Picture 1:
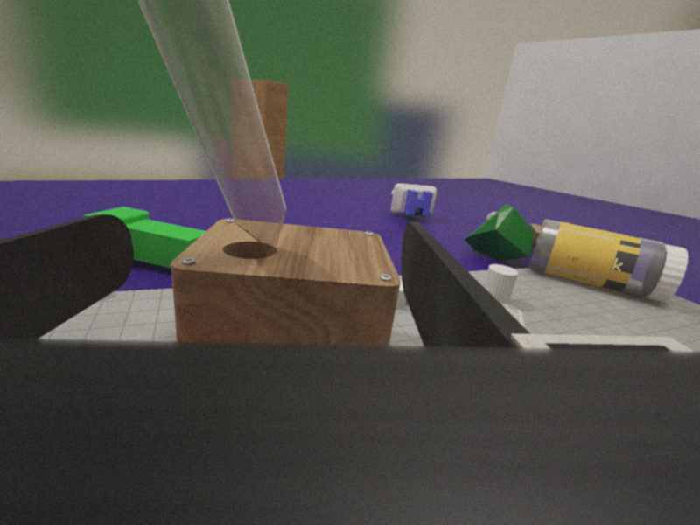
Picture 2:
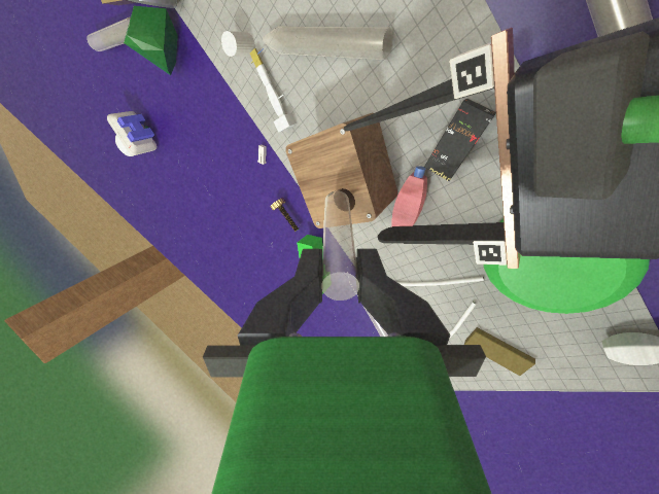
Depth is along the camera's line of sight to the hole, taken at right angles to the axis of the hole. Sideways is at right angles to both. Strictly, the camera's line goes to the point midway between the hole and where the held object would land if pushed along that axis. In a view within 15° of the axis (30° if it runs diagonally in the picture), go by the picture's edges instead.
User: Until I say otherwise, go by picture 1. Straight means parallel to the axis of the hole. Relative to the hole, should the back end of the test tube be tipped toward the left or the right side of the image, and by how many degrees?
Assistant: Toward the right side, 15.9 degrees
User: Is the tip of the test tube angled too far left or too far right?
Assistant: Too far right
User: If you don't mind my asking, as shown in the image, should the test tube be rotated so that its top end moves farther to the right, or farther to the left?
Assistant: Its top end should move 15.9° farther to the right.
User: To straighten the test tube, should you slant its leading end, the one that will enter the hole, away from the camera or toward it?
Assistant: toward
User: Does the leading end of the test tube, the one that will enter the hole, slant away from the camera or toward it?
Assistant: away
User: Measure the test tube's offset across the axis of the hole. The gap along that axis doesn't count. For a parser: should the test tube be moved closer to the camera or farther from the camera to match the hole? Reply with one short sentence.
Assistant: It should be moved closer to the camera.
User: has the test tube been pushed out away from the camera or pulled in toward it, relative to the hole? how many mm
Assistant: pushed out away from the camera, 2.8 mm
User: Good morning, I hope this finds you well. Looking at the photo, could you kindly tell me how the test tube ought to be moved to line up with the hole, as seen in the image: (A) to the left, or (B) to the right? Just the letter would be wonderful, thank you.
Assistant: A
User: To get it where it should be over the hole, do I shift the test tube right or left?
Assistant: left
